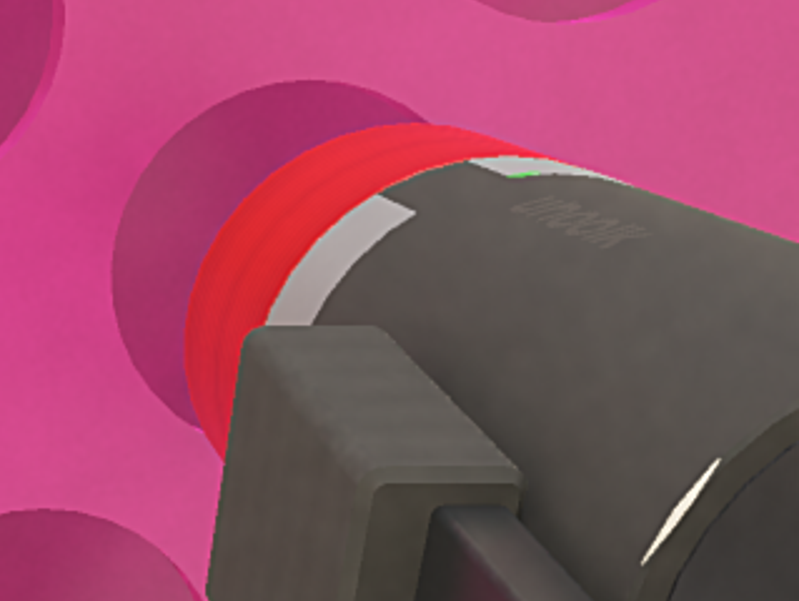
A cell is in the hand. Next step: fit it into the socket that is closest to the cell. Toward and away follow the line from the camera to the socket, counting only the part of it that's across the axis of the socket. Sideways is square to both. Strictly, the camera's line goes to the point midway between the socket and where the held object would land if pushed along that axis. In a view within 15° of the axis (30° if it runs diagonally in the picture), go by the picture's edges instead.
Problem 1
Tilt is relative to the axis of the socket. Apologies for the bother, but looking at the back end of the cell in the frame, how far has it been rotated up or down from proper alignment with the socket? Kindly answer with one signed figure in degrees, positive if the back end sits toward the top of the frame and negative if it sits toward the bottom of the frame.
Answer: -5°
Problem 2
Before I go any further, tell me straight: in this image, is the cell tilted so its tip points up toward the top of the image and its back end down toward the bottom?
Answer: Yes
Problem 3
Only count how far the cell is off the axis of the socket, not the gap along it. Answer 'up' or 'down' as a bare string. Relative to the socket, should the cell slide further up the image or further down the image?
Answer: up
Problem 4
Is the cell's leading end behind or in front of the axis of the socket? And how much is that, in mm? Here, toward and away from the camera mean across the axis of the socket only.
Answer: in front, 1.0 mm
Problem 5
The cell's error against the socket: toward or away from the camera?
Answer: Toward
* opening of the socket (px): (300, 270)
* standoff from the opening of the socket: 18.6 mm
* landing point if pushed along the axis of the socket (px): (279, 286)
